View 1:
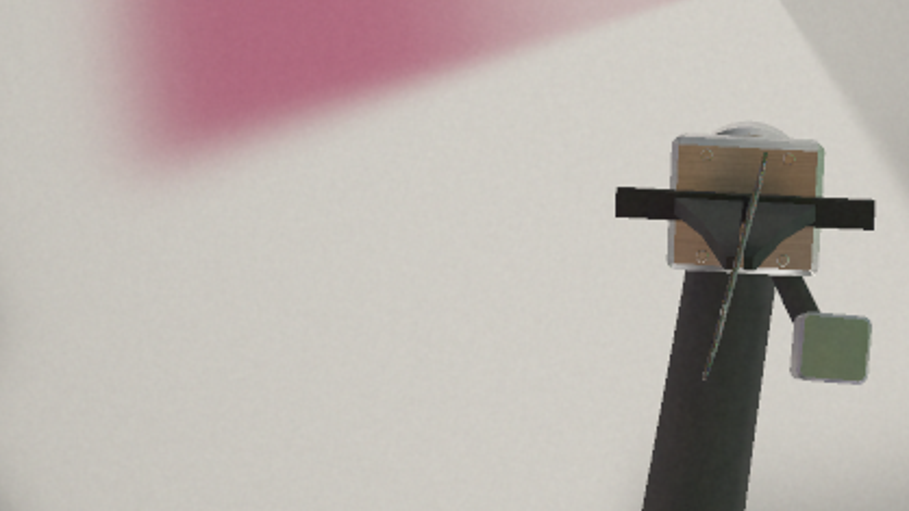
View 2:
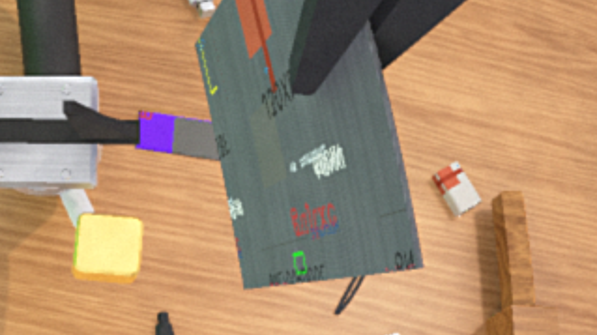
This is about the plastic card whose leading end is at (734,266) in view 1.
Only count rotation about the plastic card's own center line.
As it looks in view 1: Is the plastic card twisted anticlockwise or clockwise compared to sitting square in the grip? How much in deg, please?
clockwise, 12 deg
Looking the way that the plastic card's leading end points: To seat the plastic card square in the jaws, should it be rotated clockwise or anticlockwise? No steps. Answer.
clockwise
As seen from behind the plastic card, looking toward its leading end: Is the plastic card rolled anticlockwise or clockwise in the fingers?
anticlockwise
